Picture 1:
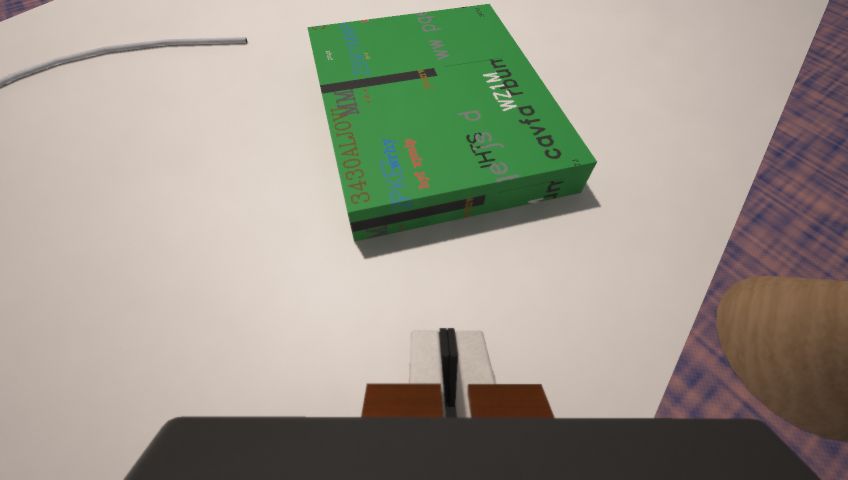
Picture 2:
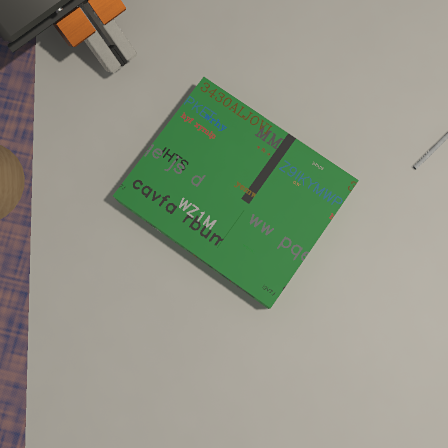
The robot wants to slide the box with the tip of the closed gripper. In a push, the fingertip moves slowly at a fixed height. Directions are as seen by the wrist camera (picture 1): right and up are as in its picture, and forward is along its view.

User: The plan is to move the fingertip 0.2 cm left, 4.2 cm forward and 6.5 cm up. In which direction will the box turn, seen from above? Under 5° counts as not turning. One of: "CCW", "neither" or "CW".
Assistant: neither
